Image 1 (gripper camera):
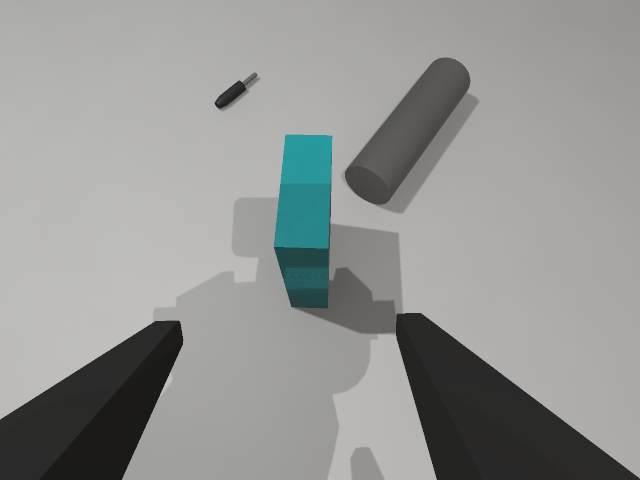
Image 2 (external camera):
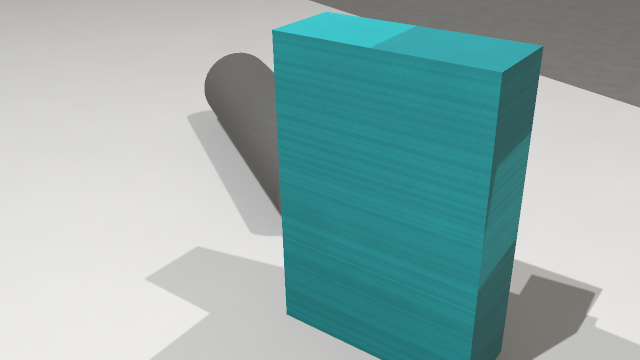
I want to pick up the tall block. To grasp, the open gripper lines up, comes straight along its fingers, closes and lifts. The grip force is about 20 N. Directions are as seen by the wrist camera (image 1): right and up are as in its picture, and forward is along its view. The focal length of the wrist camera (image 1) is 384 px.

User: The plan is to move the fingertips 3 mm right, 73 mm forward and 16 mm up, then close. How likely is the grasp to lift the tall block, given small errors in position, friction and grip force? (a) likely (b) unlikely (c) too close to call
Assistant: c
